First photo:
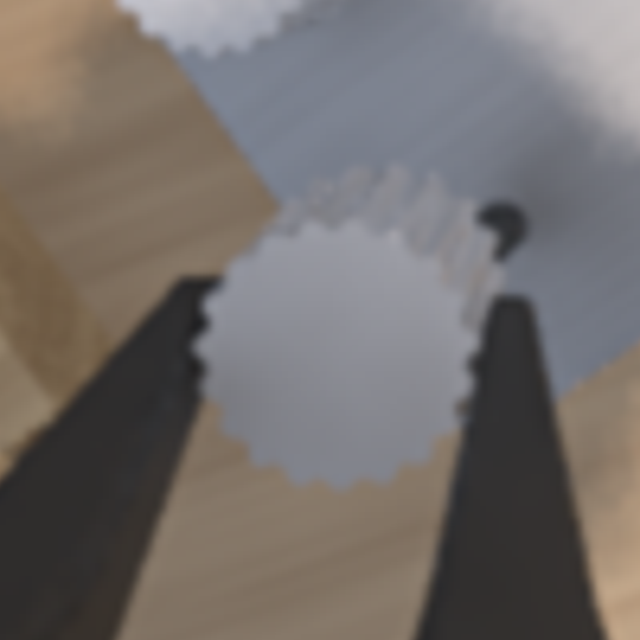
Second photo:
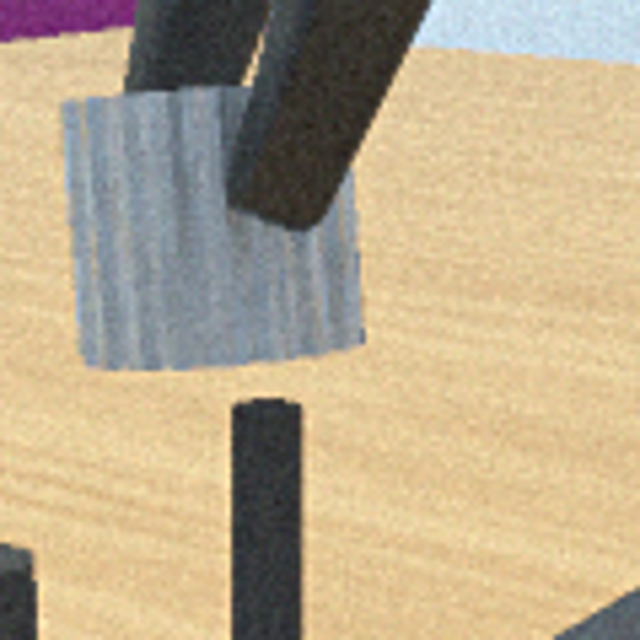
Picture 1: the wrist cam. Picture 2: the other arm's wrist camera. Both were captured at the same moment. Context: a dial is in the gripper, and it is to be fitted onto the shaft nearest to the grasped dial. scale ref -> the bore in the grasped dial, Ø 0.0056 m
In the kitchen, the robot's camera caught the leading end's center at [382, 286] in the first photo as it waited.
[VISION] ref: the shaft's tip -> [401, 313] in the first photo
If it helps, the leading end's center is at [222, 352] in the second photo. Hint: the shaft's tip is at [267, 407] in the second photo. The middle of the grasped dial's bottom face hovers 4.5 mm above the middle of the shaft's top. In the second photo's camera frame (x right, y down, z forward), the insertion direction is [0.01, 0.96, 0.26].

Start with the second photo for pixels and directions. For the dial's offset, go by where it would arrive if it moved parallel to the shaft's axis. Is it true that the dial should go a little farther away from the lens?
Yes
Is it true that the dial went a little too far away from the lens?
No
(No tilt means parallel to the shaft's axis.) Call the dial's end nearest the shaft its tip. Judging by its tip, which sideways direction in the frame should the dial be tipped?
Left
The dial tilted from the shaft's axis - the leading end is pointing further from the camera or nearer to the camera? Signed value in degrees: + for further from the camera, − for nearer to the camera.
-8.2
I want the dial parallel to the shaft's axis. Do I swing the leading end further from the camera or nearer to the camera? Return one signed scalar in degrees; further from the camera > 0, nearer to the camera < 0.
8.2
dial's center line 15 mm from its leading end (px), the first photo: [346, 341]
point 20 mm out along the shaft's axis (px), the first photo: [313, 389]
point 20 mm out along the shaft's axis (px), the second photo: [267, 132]
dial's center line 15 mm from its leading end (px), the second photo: [206, 141]
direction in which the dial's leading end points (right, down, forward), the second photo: [0.08, 0.99, 0.12]
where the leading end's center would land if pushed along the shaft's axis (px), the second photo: [223, 414]
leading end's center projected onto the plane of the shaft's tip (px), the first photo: [400, 271]
